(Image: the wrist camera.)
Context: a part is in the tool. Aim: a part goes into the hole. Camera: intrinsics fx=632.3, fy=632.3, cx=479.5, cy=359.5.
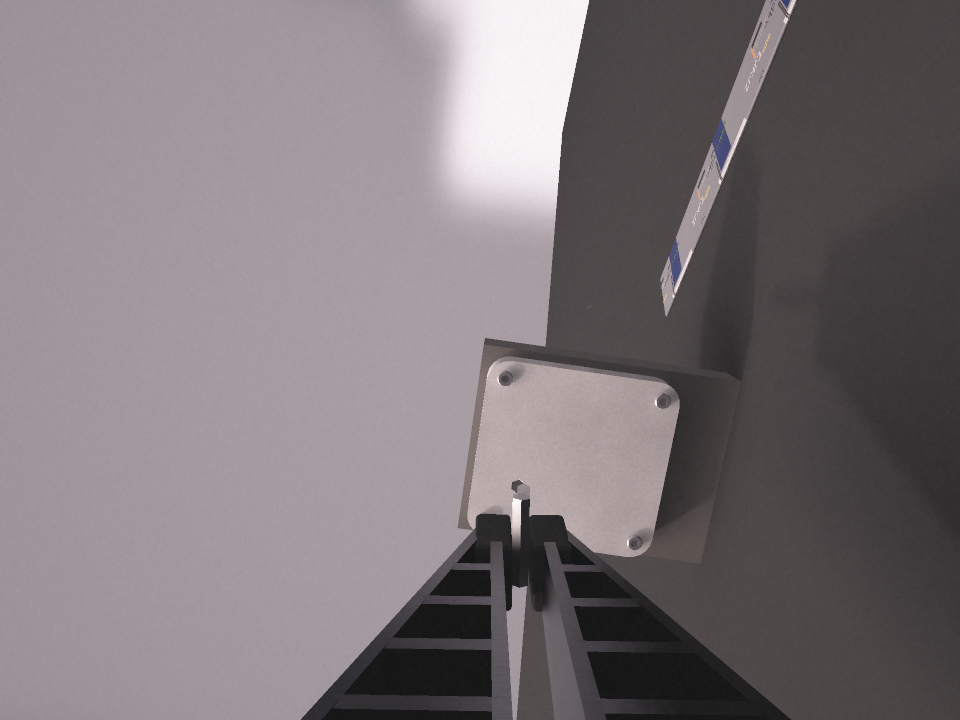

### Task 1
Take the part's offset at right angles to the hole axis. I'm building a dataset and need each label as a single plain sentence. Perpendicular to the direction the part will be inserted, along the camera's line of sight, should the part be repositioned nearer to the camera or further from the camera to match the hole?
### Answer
It should be repositioned further from the camera.
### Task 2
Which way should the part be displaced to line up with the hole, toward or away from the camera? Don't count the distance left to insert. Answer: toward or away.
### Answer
away
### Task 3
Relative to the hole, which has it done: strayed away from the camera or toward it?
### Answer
toward
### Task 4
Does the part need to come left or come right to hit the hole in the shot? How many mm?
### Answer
Left, 1.6 mm
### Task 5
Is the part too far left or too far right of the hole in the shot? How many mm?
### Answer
Right, 1.6 mm
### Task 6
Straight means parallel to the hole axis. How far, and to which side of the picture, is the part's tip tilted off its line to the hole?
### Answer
3° to the right
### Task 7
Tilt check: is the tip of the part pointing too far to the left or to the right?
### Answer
right
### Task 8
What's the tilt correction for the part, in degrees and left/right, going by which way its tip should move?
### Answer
3° left
